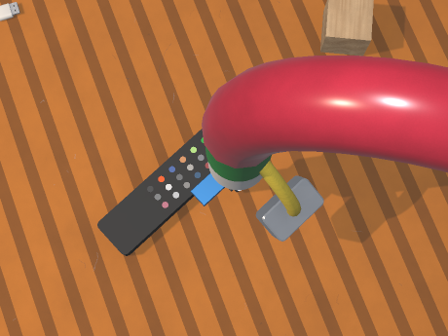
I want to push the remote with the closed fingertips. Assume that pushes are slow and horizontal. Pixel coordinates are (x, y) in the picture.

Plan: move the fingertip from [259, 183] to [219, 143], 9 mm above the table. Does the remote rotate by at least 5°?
Yes.
